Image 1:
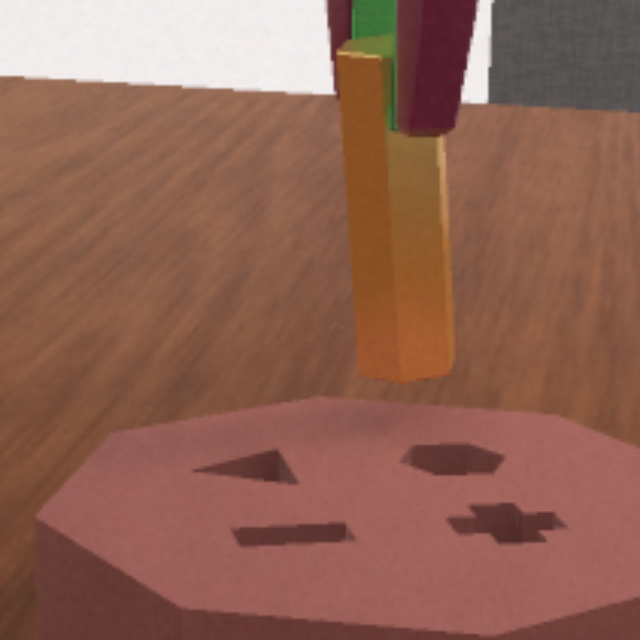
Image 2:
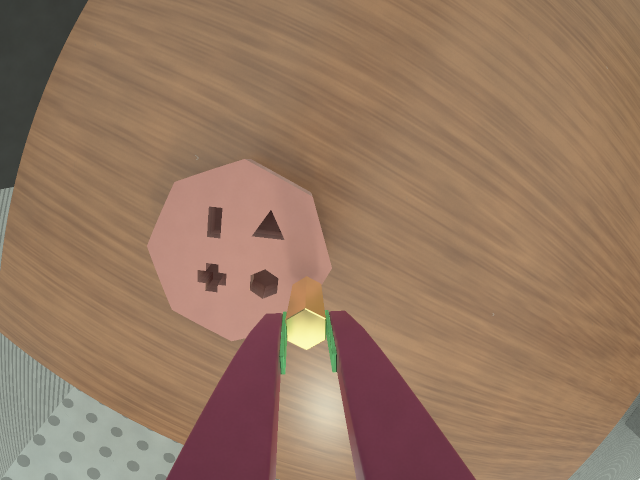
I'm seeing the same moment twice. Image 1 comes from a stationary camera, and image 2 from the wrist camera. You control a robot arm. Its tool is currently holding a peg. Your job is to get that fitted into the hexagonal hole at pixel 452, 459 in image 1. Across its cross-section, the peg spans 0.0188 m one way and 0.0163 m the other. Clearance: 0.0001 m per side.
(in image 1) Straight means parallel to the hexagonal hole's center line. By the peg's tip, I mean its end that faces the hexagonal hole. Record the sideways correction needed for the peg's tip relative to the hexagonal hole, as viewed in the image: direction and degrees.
Left, 5°

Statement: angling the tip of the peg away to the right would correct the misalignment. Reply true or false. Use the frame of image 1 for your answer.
false

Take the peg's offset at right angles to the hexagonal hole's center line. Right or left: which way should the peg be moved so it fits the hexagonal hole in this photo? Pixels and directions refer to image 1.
right

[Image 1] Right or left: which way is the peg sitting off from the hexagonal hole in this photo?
left

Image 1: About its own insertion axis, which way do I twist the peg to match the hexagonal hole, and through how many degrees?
Clockwise, through 9 degrees.

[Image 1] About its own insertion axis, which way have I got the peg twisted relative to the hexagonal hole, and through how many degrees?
Counterclockwise, through 9 degrees.

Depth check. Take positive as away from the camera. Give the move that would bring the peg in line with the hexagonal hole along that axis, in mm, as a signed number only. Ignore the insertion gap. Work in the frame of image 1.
-24.1

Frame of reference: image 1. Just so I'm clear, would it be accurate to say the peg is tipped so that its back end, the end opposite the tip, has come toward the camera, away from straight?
Yes

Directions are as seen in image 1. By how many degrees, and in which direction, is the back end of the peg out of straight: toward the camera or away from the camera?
4°, toward the camera

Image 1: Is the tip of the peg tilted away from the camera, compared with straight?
Yes
